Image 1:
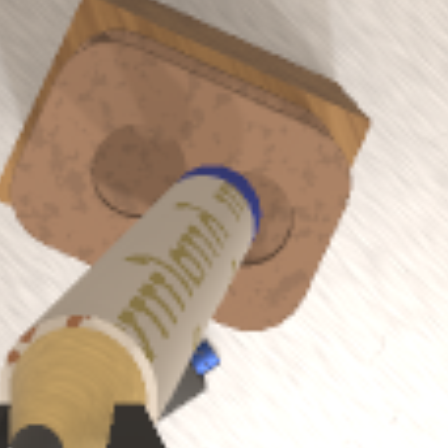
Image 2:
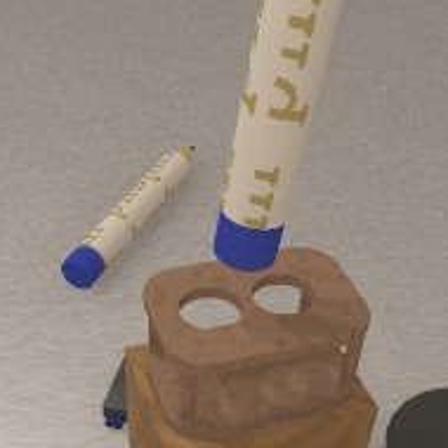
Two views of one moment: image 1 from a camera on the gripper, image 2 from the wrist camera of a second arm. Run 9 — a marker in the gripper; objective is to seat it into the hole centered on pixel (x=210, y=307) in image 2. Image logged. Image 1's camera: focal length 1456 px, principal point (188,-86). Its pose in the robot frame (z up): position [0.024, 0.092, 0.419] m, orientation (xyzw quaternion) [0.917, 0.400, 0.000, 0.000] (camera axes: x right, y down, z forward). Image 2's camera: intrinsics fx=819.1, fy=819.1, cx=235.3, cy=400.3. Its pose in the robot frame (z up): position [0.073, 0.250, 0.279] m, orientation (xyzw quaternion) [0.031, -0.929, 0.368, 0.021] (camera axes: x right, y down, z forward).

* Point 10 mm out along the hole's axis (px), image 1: (246,229)
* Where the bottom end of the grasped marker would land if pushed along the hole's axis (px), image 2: (239,307)
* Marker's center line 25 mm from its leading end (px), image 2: (261,177)
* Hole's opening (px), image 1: (245,219)
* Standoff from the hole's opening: 19.6 mm
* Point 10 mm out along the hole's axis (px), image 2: (212,282)
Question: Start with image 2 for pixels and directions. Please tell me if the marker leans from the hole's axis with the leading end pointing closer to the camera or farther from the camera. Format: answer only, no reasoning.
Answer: Closer
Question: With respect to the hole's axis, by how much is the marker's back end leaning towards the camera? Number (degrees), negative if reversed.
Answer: -5
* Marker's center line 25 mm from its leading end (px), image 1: (195,236)
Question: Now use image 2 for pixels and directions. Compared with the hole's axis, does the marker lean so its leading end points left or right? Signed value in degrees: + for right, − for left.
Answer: -7
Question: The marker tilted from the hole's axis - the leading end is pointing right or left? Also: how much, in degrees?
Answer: 7° left
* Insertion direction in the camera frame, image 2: [-0.06, 0.68, 0.73]
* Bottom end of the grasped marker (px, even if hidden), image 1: (213,211)
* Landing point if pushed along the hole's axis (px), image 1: (212,192)
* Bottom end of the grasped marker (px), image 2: (243,255)
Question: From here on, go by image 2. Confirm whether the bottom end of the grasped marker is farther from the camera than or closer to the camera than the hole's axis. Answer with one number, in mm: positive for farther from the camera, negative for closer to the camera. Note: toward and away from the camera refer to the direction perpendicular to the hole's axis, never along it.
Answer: +1.2
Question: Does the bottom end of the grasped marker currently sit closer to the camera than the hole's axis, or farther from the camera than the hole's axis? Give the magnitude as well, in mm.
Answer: 1.2 mm farther
